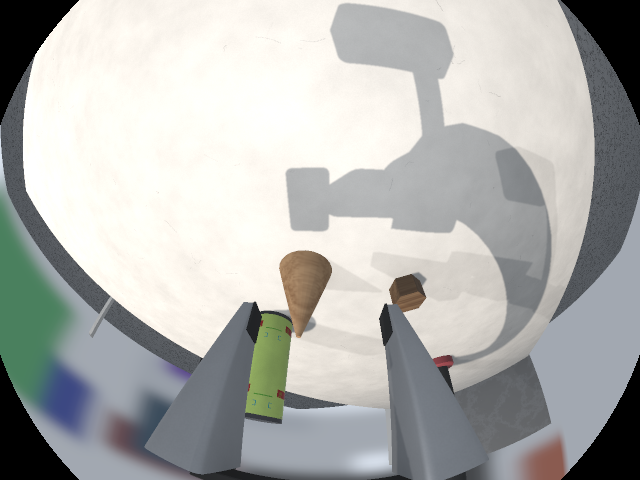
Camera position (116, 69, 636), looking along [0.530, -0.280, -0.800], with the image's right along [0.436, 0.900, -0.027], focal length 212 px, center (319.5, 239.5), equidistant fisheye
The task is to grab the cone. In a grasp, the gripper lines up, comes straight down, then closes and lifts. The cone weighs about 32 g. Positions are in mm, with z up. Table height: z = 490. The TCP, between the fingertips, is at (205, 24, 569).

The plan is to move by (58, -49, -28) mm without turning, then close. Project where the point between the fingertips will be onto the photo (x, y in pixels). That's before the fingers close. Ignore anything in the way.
(300, 330)

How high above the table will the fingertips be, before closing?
51 mm

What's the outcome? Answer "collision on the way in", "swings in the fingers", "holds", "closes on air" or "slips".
closes on air
